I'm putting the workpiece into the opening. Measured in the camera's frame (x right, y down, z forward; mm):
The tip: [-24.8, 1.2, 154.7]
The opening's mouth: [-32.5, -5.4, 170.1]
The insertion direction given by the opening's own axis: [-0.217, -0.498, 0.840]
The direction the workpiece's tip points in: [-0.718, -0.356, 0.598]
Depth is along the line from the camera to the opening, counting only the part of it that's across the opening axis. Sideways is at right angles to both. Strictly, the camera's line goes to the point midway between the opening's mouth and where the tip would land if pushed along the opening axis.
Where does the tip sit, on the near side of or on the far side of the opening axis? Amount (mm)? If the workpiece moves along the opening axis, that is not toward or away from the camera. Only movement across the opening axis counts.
near side, 2 mm
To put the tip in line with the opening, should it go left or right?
left
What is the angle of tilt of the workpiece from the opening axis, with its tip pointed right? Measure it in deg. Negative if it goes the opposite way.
-33.3
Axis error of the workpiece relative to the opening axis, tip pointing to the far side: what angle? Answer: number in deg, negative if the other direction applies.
-1.2
